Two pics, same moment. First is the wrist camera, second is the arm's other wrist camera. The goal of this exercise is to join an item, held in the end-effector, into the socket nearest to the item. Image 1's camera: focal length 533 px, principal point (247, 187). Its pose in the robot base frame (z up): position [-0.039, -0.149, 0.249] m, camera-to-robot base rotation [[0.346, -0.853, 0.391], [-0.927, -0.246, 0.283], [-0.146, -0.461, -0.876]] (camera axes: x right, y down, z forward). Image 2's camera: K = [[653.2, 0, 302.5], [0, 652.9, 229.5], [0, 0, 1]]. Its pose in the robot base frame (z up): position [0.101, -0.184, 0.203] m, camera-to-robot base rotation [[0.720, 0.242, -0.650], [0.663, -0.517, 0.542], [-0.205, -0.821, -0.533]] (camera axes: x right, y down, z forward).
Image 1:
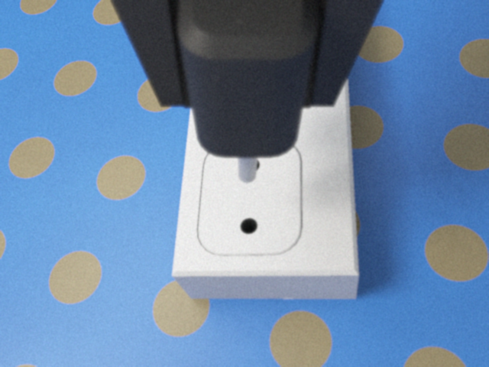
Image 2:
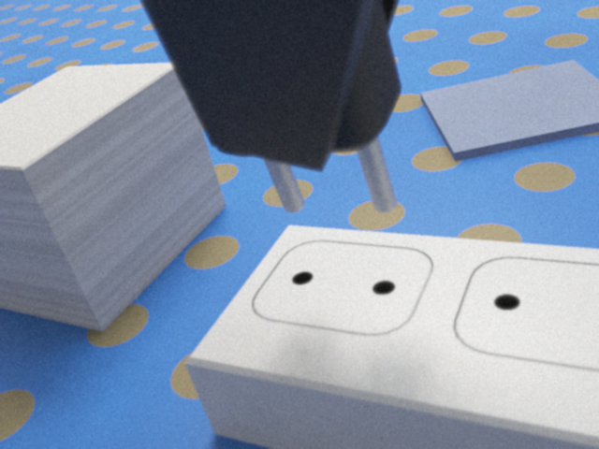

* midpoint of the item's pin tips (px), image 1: (247, 141)
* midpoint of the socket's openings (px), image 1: (250, 194)
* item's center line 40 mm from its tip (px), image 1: (247, 30)
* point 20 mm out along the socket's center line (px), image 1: (238, 158)
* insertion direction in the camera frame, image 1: [0.15, 0.46, 0.88]
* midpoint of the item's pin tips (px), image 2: (339, 207)
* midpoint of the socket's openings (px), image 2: (341, 282)
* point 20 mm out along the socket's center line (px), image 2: (324, 204)
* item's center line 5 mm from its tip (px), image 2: (332, 187)
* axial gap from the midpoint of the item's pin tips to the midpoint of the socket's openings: 0.0209 m
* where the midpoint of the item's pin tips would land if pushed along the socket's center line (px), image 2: (356, 291)
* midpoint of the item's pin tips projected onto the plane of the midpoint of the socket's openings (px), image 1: (258, 181)

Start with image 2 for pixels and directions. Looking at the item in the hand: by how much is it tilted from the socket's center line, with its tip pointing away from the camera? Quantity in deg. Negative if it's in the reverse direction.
6

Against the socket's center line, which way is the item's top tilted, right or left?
left

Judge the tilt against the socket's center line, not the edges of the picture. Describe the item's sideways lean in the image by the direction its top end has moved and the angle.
Left, 6°

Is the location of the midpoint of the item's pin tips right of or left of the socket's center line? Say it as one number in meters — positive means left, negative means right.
-0.0027

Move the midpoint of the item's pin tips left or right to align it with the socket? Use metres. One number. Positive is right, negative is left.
-0.0027

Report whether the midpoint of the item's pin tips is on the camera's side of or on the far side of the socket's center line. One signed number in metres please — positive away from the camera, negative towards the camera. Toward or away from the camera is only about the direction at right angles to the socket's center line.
-0.0038

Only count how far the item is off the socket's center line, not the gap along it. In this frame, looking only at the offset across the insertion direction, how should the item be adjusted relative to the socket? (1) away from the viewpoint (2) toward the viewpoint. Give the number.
1

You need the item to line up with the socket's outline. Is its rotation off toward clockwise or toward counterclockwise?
It's off toward counterclockwise.

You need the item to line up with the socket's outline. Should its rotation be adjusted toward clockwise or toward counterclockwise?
It should be adjusted toward clockwise.

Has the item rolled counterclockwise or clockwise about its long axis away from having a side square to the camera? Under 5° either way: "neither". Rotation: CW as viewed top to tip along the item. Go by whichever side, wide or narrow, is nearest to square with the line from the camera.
clockwise
